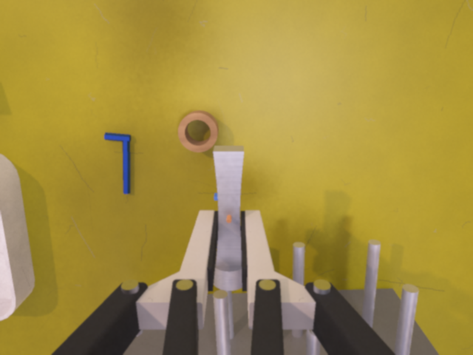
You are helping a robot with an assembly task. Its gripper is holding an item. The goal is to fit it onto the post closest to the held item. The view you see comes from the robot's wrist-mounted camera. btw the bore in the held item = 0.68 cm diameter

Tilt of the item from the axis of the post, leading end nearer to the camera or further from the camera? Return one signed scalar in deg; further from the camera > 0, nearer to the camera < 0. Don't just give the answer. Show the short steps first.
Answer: If it were straight, the item would be seen about 56° from end-on
It's seen about 53° from end-on
Its rear end leans 56 - 53 = 3° nearer to the camera, so its leading end points further from the camera
=> 3
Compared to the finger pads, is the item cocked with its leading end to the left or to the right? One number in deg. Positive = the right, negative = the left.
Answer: 0
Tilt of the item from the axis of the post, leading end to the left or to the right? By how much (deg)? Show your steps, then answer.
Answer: Leading end at [229, 279]
50 mm back along its center line: [228, 170]
If it were straight, that would be at [224, 168]
The difference has a component of 4.3 px to the right
At about 2.58 px/mm, that's 4.3 / 2.58 = 1.7 mm
Its rear end leans asin(1.7 / 50) = 2° that way, so its leading end points to the left
=> 2° left
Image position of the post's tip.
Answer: [220, 294]
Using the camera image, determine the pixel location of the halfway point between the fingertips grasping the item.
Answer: [229, 220]
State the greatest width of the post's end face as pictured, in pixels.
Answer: 14
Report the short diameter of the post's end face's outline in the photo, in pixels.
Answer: 9
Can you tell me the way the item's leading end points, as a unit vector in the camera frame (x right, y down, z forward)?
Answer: [0.00, 0.93, 0.36]
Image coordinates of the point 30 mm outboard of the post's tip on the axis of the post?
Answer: [216, 232]
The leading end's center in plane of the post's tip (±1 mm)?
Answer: No
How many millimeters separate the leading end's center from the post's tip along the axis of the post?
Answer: 7.5 mm
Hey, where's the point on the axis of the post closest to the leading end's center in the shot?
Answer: [219, 279]
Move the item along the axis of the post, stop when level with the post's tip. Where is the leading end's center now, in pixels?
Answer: [230, 293]
